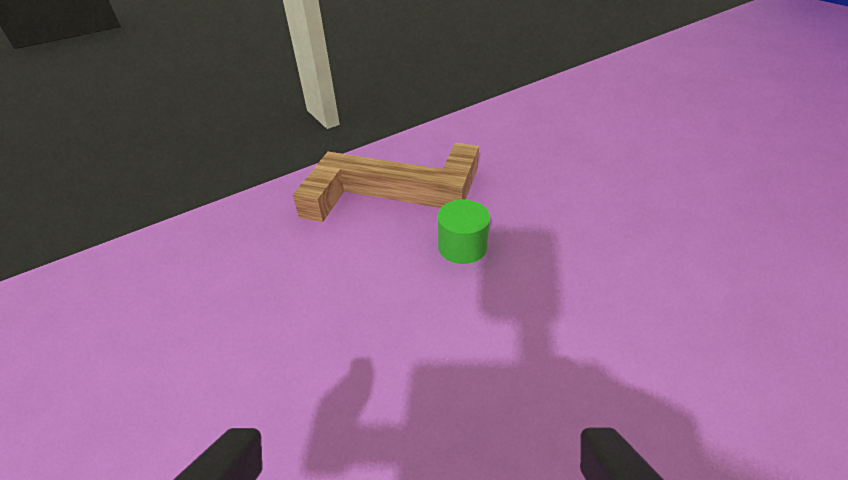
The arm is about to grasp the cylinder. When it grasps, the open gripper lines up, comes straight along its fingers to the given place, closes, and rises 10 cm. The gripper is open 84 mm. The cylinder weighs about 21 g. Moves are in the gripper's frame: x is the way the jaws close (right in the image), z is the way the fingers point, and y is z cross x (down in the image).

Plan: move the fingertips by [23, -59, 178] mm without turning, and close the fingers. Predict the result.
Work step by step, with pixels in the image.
Open fingertips: [398, 219] and [530, 217]
Their height above the table: 24 mm
Way in: clear.
The fingers overlap it by 12 mm from their tips.
Width at the pads: 32 mm
Once gripped, the pads press on it head-on.
Weight: about 21 g
Center of mass: [463, 231]
The pads can hold that.
Answer: It's held firmly, and lifts cleanly.

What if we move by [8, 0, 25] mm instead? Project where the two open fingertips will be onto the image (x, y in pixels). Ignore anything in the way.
[316, 412] and [582, 411]
